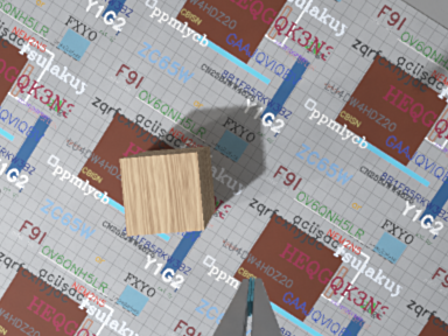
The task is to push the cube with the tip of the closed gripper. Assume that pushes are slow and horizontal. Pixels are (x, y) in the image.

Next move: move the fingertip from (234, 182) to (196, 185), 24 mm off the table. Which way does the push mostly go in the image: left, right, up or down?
left

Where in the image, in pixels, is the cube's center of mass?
(172, 187)

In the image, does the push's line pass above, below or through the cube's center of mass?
Through it

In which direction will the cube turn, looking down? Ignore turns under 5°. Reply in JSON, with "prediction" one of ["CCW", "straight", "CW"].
{"prediction": "straight"}
